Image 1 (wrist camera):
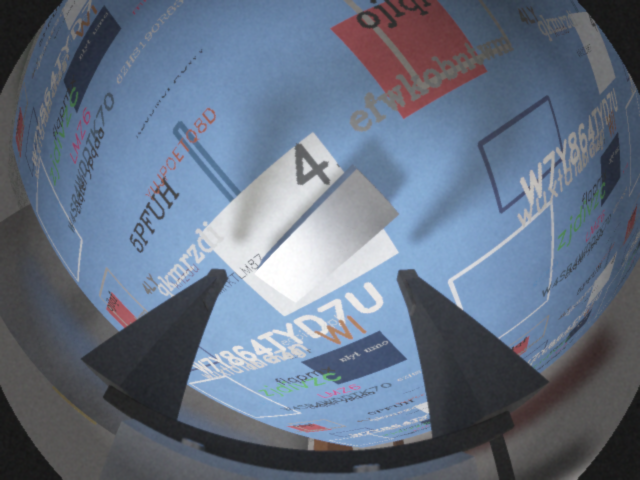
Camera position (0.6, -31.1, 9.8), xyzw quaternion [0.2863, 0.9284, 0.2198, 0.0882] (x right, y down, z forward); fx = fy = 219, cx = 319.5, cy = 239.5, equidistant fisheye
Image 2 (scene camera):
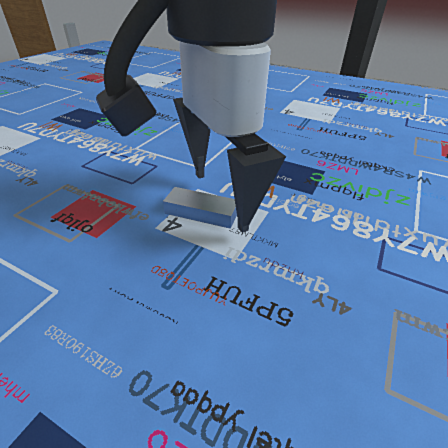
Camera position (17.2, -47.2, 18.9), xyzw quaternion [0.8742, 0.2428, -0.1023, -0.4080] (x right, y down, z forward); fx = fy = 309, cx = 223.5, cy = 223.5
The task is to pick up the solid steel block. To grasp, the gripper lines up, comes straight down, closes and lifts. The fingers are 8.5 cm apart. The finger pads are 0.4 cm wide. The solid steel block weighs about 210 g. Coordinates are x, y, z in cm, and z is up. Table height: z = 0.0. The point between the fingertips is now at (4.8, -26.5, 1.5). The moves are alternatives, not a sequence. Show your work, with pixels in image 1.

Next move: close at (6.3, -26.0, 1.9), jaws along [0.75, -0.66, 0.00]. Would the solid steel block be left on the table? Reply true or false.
Open fingertips: (213, 286) and (374, 307)
Their height above the table: 1.9 cm
Way in: clear.
Between the pads: nothing. They close 0.3 cm short of it.
Answer: true

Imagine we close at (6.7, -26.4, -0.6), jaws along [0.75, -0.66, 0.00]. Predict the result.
Open fingertips: (221, 260) and (358, 278)
Their height above the table: -0.6 cm
Way in: a finger hits the table at (216, 261).
Answer: A finger hits the table on the way in.

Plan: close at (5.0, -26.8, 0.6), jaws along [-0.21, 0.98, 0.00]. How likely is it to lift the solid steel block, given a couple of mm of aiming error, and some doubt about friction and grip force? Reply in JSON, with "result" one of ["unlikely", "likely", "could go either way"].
Open fingertips: (238, 209) and (359, 305)
Their height above the table: 0.6 cm
Way in: clear.
The fingers overlap it by 0.9 cm from their tips.
Width at the pads: 2.6 cm
Once gripped, the pads press on it head-on.
Weight: about 210 g
Center of mass: (321, 238), 1.7 cm horizontally from the middle of where it's gripped
The pads can hold that.
Answer: {"result": "likely"}

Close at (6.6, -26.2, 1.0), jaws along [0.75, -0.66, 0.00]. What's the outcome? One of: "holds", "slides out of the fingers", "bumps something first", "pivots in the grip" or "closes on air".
Open fingertips: (213, 276) and (363, 296)
Their height above the table: 1.0 cm
Way in: clear.
The fingers overlap it by 0.5 cm from their tips.
They meet a corner or a slope.
That's too steep for friction to hold.
Answer: slides out of the fingers

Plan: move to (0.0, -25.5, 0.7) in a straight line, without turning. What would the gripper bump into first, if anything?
Path of the gripper's tip: (309, 276) to (403, 234)
Height above the table: 1.5 cm to 0.7 cm
After 2.1 cm, a finger hits the solid steel block at (259, 268).
Answer: The solid steel block

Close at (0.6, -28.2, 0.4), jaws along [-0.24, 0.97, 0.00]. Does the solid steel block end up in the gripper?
Open fingertips: (291, 128) and (420, 248)
Their height above the table: 0.4 cm
Way in: clear.
The fingers overlap it by 1.1 cm from their tips.
Width at the pads: 2.5 cm
Once gripped, the pads press on it head-on.
Weight: about 210 g
Center of mass: (321, 238), 2.9 cm horizontally from the middle of where it's gripped
The pads can hold that.
Answer: Yes.

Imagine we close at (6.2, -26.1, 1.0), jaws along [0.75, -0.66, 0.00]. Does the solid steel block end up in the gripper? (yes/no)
Open fingertips: (219, 275) and (372, 295)
Their height above the table: 1.0 cm
Way in: clear.
The fingers overlap it by 0.5 cm from their tips.
They meet a corner or a slope.
That's too steep for friction to hold.
Answer: no

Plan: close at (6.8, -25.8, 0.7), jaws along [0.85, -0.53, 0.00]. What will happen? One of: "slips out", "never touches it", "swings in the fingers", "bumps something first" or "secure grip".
Open fingertips: (221, 287) and (366, 288)
Their height above the table: 0.7 cm
Way in: clear.
The fingers overlap it by 0.9 cm from their tips.
They meet a corner or a slope.
That's too steep for friction to hold.
Answer: slips out
